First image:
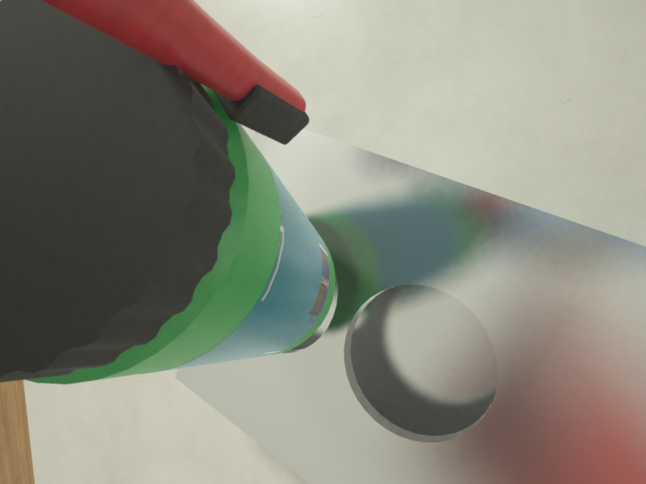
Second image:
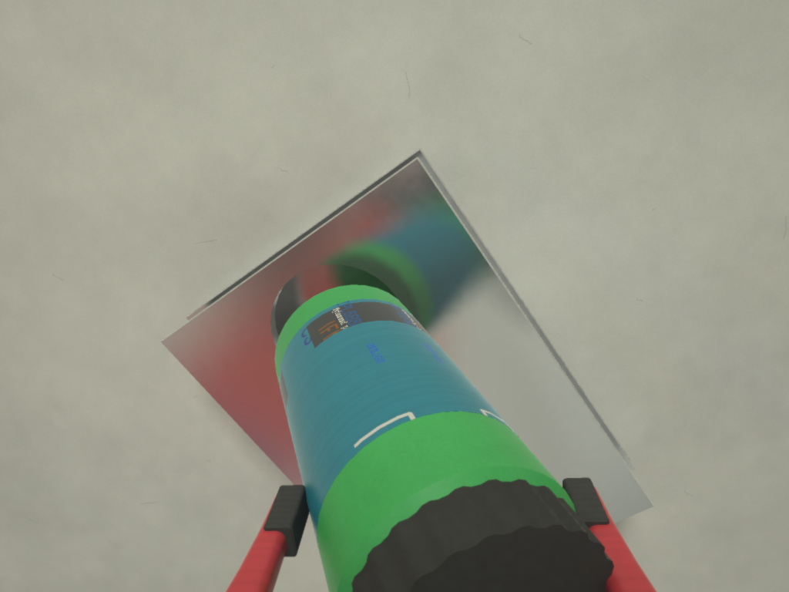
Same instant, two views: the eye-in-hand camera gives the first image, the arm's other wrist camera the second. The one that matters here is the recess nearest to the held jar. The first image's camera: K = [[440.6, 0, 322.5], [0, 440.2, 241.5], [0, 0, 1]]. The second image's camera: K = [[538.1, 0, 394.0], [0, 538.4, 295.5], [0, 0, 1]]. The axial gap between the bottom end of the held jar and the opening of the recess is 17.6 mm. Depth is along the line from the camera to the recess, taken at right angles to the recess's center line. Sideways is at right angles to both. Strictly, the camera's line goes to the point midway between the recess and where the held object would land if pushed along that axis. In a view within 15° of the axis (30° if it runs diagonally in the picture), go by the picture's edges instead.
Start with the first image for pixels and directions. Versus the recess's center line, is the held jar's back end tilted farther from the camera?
No
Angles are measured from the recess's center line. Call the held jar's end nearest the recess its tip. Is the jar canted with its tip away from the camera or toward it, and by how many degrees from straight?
Tip away from the camera, 21°
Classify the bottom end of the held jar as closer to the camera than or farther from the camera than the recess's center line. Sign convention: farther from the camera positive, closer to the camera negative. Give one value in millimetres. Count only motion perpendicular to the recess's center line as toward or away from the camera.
-6.3
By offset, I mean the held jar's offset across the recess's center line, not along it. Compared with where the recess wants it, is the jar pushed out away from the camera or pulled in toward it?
Pulled in
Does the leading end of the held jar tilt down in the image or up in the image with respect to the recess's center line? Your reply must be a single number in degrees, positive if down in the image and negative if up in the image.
9
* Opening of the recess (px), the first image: (278, 286)
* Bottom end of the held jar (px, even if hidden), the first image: (265, 282)
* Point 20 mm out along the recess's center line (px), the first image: (249, 290)
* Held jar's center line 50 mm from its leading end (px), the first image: (214, 260)
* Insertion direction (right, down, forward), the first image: [0.47, 0.01, 0.88]
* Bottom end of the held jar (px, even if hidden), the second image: (347, 351)
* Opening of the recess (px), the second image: (338, 329)
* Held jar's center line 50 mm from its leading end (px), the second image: (387, 426)
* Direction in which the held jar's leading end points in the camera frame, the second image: [-0.31, -0.36, 0.88]
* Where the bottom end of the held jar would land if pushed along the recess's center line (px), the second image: (354, 330)
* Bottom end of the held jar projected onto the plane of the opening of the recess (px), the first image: (290, 278)
